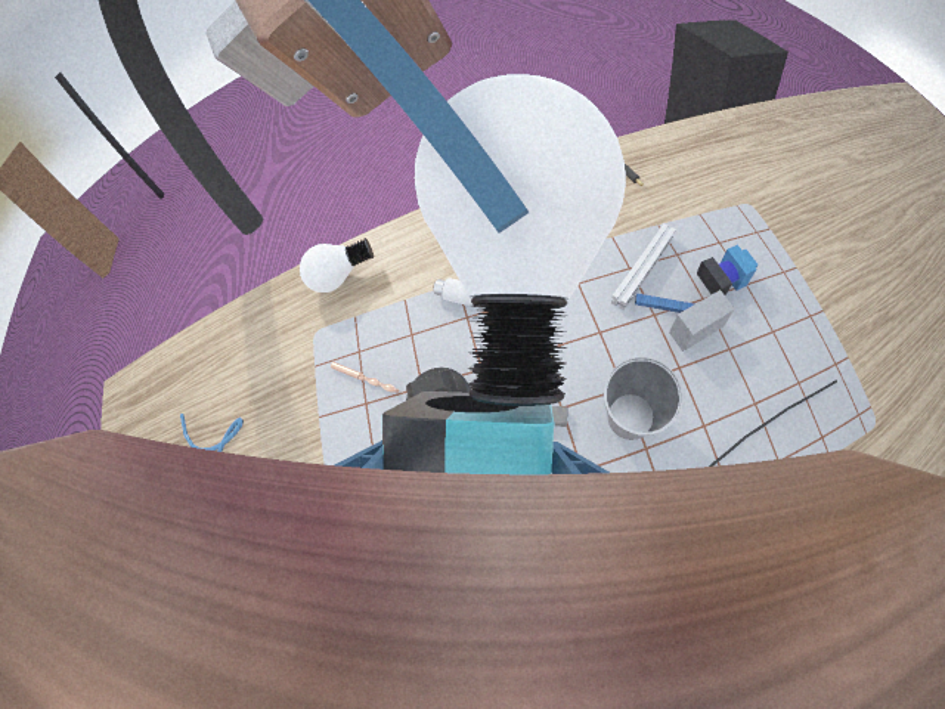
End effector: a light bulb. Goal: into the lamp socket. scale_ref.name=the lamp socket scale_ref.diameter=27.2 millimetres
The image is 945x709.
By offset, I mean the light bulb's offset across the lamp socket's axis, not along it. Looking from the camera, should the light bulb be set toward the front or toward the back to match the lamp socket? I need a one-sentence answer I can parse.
It should be set toward the back.
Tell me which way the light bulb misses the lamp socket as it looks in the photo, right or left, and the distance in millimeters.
Right, 12.0 millimeters
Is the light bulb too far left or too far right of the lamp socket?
right
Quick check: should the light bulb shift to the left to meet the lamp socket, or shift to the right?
It should shift to the left.
